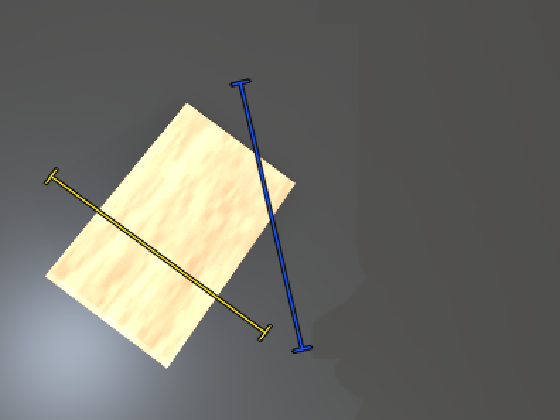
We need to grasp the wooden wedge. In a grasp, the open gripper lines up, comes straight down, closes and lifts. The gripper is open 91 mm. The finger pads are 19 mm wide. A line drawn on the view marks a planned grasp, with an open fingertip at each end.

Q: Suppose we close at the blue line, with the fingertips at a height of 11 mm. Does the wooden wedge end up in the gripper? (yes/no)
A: no
